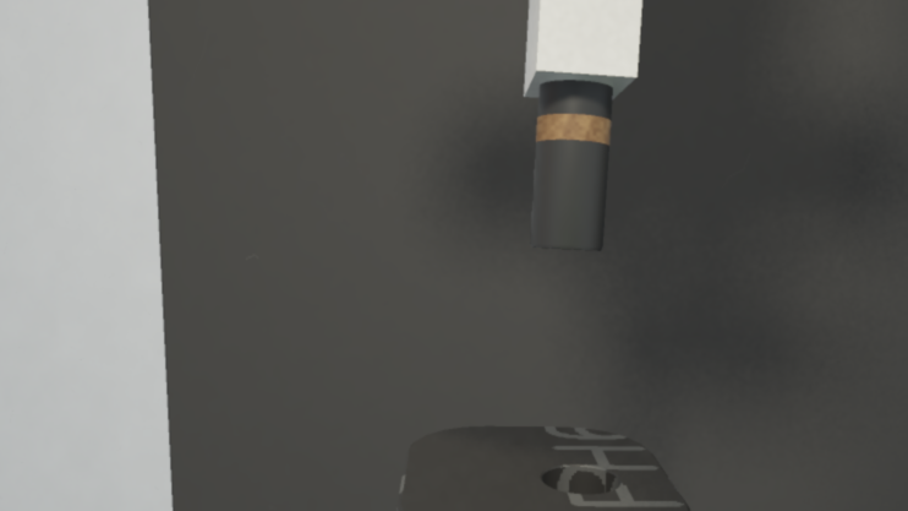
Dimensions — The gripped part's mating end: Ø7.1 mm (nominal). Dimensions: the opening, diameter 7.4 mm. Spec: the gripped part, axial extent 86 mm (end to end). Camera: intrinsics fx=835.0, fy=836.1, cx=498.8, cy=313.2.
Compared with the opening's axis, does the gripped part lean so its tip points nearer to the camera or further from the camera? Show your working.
If it were straight, the gripped part would be seen about 85° from end-on
It's seen about 90° from end-on
Its back end leans 90 - 85 = 5° further from the camera, so its tip points nearer to the camera
Final answer: Nearer
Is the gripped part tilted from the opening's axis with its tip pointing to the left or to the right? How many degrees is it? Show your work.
Tip at (566, 249)
20 mm back along its center line: (579, 39)
If it were straight, that would be at (574, 35)
The difference has a component of 4.1 px to the right
At about 10.61 px/mm, that's 4.1 / 10.61 = 0.4 mm
Its back end leans asin(0.4 / 20) = 1° that way, so its tip points to the left
Final answer: 1° left
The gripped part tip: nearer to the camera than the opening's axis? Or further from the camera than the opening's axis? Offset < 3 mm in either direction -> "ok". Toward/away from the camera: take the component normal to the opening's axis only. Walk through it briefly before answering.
Tip at (566, 249), opening at (580, 478)
Gap along the axis ≈ 21.2 mm
Pushed straight in, it lands at (557, 456)
Its miss has a component of 20.5 px further from the camera
Scale that way ≈ 3.55 px/mm
Offset = 20.5 / 3.55 = 5.8 mm
Final answer: Further
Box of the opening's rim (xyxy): [541, 465, 620, 493]
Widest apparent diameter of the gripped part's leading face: 73 px
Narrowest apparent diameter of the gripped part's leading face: 1 px
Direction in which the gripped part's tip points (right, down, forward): [-0.06, 1.00, 0.07]
